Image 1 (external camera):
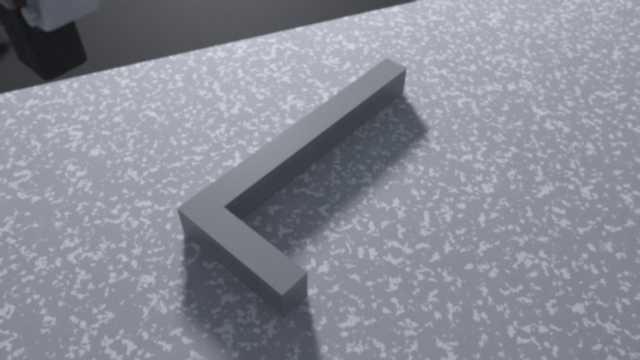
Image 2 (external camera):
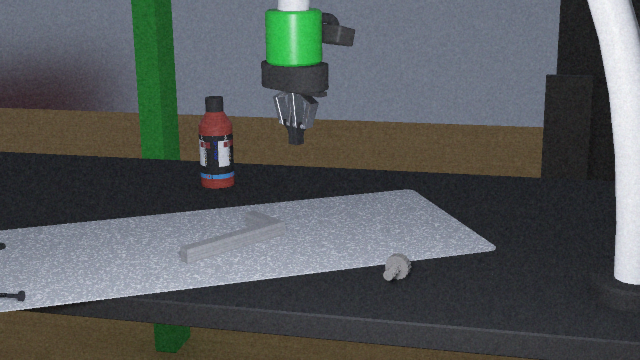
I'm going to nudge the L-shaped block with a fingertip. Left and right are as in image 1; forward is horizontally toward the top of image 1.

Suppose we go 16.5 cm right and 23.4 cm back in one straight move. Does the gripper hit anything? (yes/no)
yes
